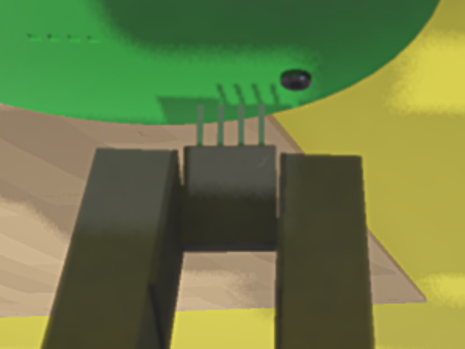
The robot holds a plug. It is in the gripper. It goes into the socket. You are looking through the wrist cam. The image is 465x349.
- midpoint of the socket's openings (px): (63, 38)
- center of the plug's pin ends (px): (231, 106)
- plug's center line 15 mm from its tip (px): (230, 218)
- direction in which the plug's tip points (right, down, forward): [-0.01, -0.94, 0.35]
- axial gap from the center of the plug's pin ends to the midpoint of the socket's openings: 8.6 mm
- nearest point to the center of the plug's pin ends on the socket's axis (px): (55, 99)
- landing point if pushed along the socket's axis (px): (234, 45)

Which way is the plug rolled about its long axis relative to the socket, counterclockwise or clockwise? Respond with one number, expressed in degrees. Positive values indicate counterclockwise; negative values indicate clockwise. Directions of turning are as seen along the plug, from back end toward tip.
1

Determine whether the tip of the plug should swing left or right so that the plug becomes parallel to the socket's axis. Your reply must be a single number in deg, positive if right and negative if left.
2

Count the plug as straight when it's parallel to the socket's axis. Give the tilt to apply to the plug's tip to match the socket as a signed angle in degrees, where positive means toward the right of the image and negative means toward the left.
+2°

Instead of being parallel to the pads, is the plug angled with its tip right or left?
left

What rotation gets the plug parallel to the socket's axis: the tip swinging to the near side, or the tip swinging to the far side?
near side
